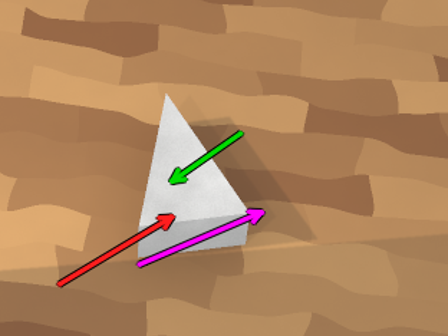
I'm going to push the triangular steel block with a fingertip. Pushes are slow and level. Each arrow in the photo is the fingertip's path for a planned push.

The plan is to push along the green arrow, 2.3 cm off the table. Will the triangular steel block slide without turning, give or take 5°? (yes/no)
no
